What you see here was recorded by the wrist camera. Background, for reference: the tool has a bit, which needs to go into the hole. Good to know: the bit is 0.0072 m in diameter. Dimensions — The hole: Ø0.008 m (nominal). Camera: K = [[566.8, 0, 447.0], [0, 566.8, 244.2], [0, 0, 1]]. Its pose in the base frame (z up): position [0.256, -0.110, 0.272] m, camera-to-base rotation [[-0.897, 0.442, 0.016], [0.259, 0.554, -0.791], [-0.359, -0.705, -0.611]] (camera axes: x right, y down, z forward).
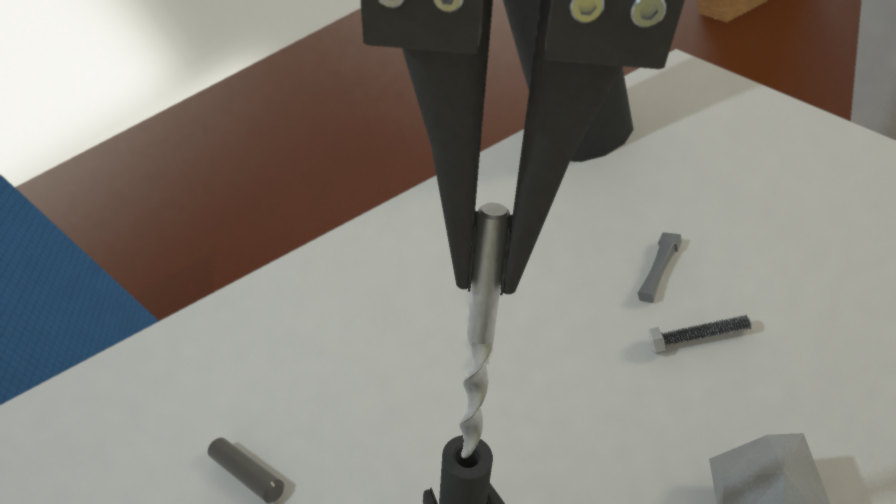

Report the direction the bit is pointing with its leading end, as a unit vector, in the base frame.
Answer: [0.42, 0.00, -0.91]

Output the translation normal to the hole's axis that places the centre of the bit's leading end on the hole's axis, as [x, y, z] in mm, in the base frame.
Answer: [-0.8, -2.2, -0.4]

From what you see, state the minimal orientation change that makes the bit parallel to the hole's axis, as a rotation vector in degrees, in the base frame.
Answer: [0, 0, 0]

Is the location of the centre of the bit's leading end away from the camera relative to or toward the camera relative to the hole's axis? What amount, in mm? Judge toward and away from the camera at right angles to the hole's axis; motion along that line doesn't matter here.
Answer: toward, 2.3 mm

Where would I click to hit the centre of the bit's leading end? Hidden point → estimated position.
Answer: [468, 449]

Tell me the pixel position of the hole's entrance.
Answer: [467, 455]

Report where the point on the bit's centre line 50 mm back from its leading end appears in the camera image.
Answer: [481, 329]

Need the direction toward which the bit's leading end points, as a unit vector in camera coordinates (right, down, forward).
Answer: [-0.05, 0.83, 0.56]

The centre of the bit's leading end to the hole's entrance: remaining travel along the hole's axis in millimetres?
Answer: 6.4 mm

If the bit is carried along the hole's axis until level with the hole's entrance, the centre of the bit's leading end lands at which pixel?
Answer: [466, 461]

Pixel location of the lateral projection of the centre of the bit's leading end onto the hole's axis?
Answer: [469, 442]

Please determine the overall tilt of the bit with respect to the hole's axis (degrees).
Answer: 0°
